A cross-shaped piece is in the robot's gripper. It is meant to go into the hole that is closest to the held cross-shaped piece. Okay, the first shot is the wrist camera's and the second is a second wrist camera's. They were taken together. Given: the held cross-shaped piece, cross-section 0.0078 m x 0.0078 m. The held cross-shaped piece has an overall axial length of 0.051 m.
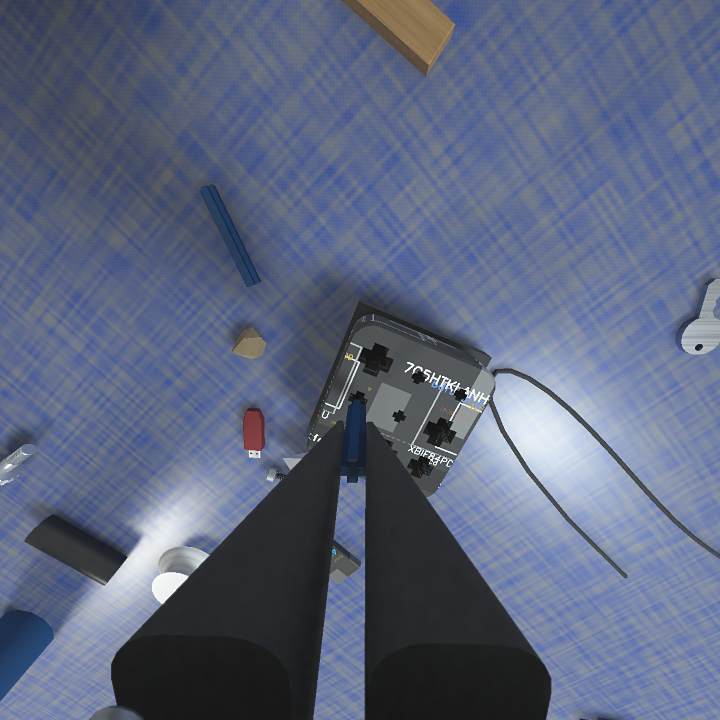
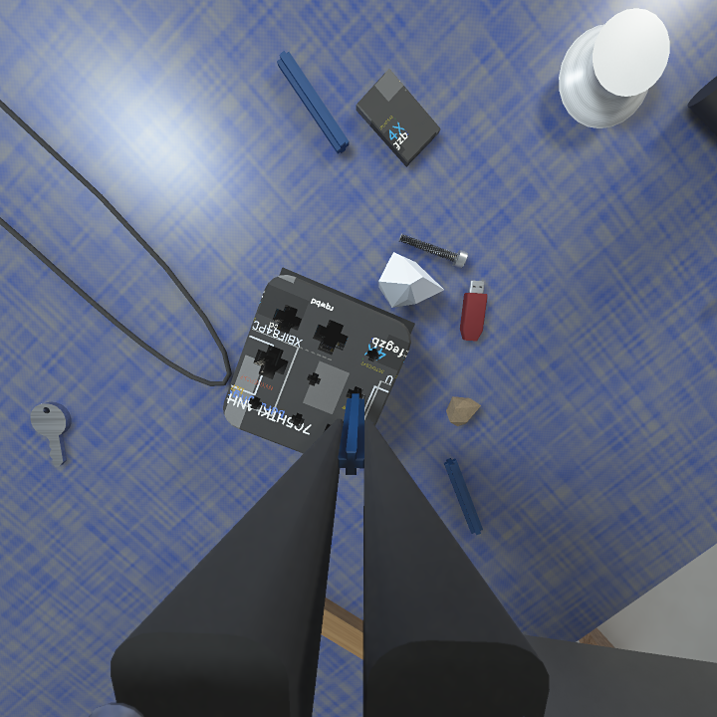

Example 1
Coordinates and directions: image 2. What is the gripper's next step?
Swing the cross-shaped piece's rear end 4 degrees closer to the camera, pivoting on its leading end. Roll it 22 degrees clockwise, as seen from its rear end. Then guide it straight in.
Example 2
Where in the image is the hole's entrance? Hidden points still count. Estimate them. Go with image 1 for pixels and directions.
[357, 400]
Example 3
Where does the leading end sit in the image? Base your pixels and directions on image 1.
[357, 407]
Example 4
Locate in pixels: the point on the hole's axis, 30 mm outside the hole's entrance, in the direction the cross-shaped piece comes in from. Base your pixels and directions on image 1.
[354, 431]
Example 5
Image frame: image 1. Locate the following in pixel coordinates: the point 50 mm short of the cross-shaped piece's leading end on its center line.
[352, 469]
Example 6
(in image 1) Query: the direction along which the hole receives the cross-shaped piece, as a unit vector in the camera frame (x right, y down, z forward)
[0.04, -0.29, 0.96]
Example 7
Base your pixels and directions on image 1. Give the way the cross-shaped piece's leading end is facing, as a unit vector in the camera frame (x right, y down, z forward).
[0.02, -0.22, 0.97]
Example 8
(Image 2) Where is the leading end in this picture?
[355, 401]
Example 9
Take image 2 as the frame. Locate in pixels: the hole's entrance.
[355, 396]
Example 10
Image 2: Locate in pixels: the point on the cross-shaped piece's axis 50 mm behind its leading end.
[351, 461]
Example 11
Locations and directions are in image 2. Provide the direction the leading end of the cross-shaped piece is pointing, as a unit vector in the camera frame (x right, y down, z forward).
[0.02, -0.22, 0.97]
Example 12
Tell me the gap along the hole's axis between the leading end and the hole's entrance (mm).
8.6 mm
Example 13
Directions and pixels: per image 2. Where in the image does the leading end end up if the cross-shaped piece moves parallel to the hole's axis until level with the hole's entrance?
[355, 396]
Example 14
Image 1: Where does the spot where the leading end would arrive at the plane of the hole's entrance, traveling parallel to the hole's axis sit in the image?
[358, 399]
